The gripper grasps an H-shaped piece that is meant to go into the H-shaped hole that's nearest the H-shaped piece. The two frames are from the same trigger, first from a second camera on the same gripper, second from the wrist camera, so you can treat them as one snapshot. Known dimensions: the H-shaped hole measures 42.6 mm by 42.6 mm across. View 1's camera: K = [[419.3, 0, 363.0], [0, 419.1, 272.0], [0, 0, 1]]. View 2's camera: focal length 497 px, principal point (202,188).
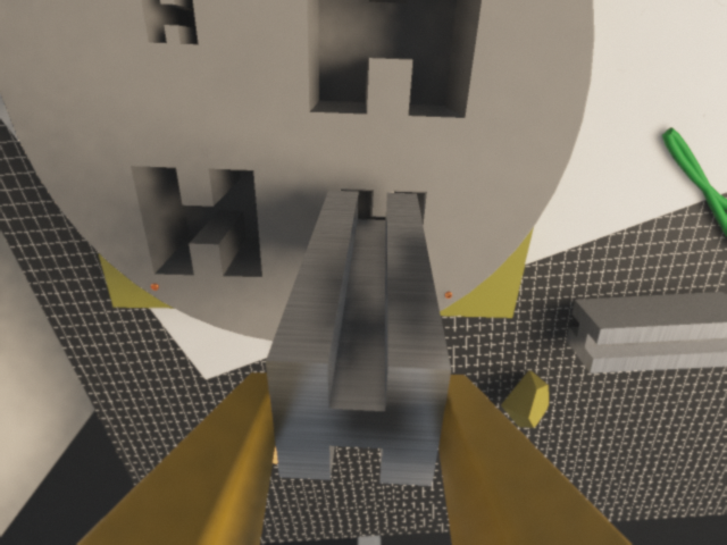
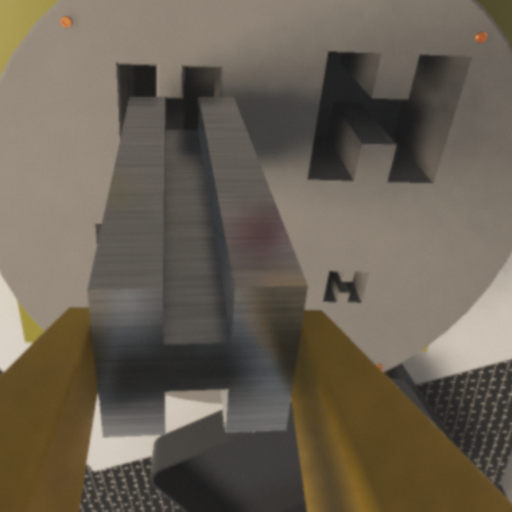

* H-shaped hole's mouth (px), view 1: (380,231)
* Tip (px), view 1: (371,232)
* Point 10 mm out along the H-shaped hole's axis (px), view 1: (381,238)
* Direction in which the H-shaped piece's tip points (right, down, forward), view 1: [0.05, -0.49, 0.87]
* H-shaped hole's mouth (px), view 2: (169,115)
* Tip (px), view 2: (181,145)
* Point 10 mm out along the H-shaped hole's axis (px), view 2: (168,123)
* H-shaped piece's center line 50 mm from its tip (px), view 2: (185,205)
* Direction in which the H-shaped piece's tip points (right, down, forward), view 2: [-0.06, -0.46, 0.88]
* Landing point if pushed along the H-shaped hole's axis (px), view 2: (182,128)
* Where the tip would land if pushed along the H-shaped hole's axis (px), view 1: (370,219)
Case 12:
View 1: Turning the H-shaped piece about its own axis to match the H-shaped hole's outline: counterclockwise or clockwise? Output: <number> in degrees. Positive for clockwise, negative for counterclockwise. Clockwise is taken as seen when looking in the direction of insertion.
1
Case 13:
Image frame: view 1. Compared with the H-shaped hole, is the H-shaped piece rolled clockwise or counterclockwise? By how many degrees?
Counterclockwise, 1°
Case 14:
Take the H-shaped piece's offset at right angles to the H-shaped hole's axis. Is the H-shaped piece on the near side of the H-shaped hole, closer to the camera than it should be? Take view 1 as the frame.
Yes
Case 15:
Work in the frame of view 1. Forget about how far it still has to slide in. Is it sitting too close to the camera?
Yes
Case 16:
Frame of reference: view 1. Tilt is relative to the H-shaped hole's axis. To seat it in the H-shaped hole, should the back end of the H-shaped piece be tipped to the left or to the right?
right
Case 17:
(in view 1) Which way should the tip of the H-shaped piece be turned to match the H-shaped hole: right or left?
Left
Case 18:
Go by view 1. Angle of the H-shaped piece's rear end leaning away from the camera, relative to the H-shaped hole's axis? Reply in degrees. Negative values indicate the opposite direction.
2
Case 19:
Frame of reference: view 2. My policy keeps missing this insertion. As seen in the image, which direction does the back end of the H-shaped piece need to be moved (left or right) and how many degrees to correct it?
Left, 3 degrees
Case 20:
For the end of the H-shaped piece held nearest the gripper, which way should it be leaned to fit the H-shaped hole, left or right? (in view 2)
left
